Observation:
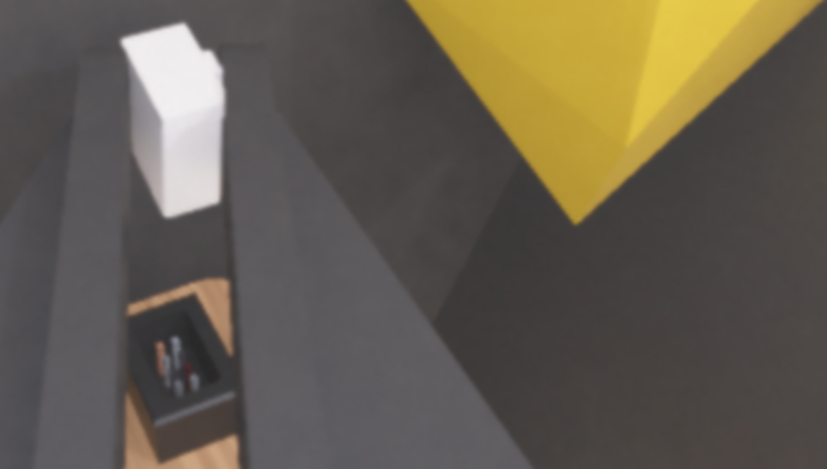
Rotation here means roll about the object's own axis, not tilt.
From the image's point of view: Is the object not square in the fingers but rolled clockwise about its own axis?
no
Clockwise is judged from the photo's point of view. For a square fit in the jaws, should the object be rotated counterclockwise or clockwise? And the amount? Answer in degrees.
20° clockwise
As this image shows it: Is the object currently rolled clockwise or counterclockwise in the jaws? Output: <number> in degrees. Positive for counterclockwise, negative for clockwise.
20
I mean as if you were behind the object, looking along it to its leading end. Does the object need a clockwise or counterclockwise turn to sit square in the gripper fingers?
clockwise
